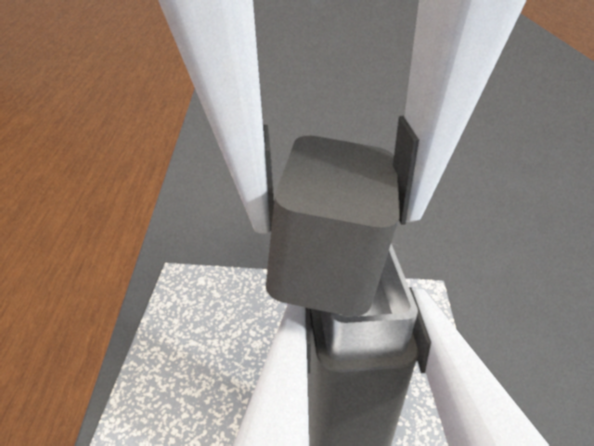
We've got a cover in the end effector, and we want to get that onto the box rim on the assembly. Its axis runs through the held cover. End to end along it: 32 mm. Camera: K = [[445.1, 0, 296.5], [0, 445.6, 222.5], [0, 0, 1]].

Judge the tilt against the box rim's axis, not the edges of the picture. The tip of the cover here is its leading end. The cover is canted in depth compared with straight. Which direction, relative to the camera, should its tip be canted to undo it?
Away from the camera

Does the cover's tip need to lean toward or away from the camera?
It needs to lean away from the camera.

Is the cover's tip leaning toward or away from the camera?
It's leaning toward the camera.

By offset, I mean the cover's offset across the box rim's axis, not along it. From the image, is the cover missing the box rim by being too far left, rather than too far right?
Yes

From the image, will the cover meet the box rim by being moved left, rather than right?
No

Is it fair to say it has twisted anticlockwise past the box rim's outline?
No

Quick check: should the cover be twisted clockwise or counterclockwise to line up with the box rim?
counterclockwise

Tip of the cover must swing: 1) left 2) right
2

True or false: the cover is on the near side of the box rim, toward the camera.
True

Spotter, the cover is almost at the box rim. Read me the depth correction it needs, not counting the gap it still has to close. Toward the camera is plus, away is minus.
-2.4 mm

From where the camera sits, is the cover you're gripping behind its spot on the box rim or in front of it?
In front

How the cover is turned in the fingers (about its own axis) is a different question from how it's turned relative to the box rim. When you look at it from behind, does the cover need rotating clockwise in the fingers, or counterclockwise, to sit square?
counterclockwise

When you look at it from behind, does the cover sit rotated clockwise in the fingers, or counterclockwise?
clockwise

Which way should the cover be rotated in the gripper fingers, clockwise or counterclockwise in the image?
Counterclockwise
